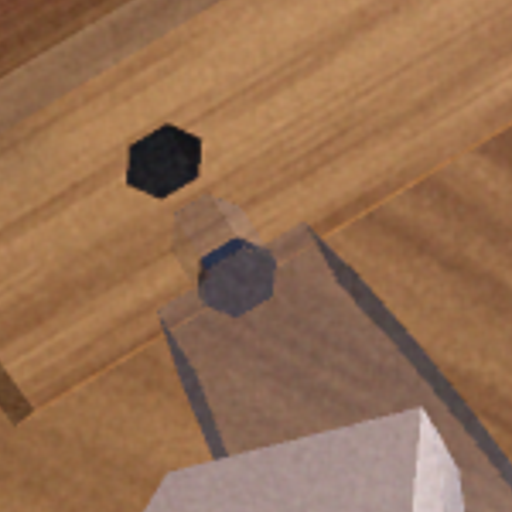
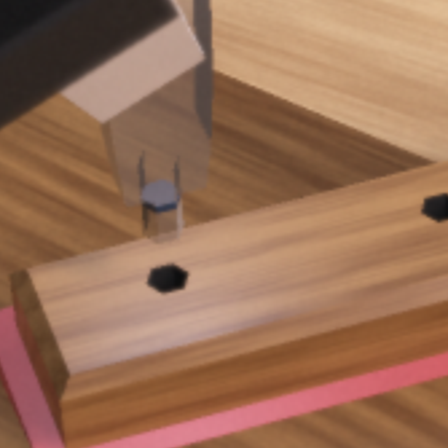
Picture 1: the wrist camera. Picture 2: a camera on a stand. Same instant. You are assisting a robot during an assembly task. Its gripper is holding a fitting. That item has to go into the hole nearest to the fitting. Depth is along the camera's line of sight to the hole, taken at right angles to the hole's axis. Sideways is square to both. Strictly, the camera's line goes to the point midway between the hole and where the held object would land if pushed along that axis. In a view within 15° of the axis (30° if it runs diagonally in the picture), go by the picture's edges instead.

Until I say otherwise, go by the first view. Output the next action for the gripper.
It's lined up and straight, so guide it straight in.
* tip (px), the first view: [204, 226]
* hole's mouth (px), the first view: [164, 161]
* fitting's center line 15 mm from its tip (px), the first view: [313, 400]
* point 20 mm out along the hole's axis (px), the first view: [302, 383]
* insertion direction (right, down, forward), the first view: [-0.38, -0.60, 0.70]
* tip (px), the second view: [163, 231]
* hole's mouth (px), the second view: [167, 278]
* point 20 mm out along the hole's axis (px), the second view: [155, 126]
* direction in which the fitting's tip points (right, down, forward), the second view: [0.09, 0.67, 0.74]
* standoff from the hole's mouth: 6.4 mm
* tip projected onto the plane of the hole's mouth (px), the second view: [167, 278]
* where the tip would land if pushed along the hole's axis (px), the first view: [164, 161]
